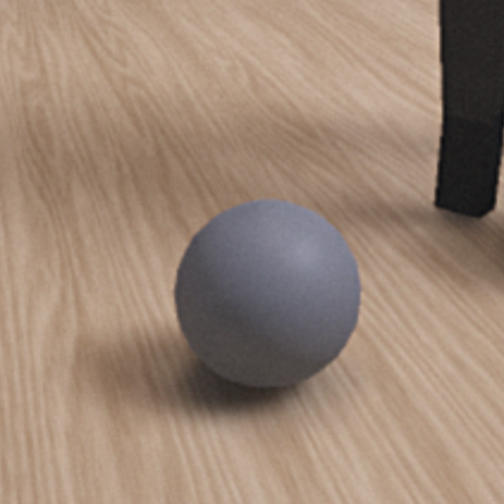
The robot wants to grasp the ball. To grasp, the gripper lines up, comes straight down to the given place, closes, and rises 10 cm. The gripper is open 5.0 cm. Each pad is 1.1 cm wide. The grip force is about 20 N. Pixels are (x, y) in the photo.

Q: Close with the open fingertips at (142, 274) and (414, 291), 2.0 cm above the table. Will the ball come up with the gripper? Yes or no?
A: Yes
